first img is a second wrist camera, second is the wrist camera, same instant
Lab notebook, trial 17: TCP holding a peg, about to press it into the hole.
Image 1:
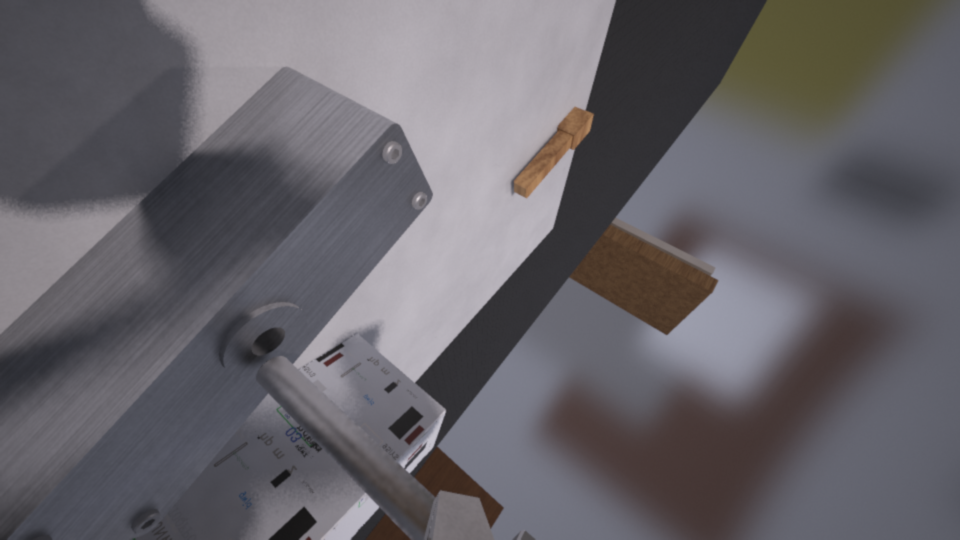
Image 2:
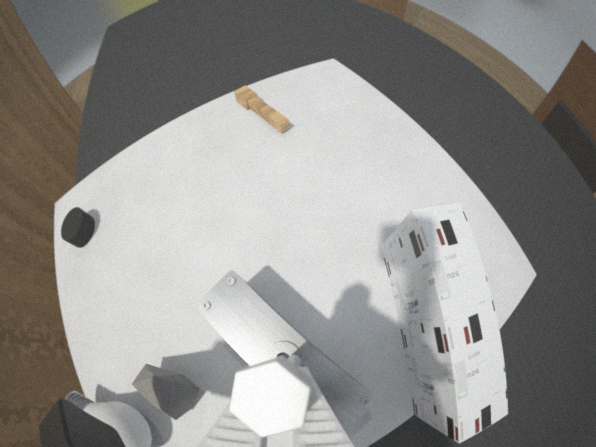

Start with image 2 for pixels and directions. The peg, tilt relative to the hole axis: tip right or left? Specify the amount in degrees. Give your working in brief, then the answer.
Tip at (294, 361)
50 mm back along its center line: (282, 379)
If it were straight, that would be at (288, 381)
The difference has a component of 6.0 px left
At about 3.06 px/mm, that's 6.0 / 3.06 = 2.0 mm
Its rear end leans asin(2.0 / 50) = 2° that way, so its tip points right
Answer: Right, 2°

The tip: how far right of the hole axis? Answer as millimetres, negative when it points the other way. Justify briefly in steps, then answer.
Tip at (294, 361), hole at (282, 359)
Gap along the axis ≈ 2.8 mm
Pushed straight in, it lands at (294, 361)
Its miss has a component of 11.6 px right
Scale that way ≈ 1.88 px/mm
Offset = 11.6 / 1.88 = 6.2 mm
Answer: 6.2

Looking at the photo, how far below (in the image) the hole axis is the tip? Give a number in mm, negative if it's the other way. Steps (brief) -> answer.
Tip at (294, 361), hole at (282, 359)
Gap along the axis ≈ 2.8 mm
Pushed straight in, it lands at (294, 361)
Its miss has a component of 1.6 px down in the image
Scale that way ≈ 1.77 px/mm
Offset = 1.6 / 1.77 = 0.9 mm
Answer: 0.9

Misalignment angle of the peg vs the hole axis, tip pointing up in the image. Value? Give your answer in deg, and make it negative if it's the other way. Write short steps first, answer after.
Tip at (294, 361)
50 mm back along its center line: (282, 379)
If it were straight, that would be at (288, 381)
The difference has a component of 1.0 px up in the image
At about 2.8 px/mm, that's 1.0 / 2.8 = 0.4 mm
Its rear end leans asin(0.4 / 50) = 0° that way
Answer: 0
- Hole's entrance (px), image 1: (269, 341)
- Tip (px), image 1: (270, 368)
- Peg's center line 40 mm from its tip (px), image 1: (390, 485)
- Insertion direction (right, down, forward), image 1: [-0.78, -0.52, 0.35]
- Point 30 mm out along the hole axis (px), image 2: (277, 367)
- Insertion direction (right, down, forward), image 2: [0.03, 0.40, 0.92]
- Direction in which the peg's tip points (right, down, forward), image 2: [0.07, 0.41, 0.91]
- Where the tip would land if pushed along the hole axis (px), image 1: (263, 361)

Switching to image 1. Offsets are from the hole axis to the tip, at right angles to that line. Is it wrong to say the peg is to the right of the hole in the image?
Yes

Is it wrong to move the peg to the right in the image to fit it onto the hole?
No

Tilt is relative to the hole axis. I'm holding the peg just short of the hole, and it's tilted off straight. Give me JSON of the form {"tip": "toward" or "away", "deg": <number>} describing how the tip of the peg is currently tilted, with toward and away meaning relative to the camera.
{"tip": "away", "deg": 2}
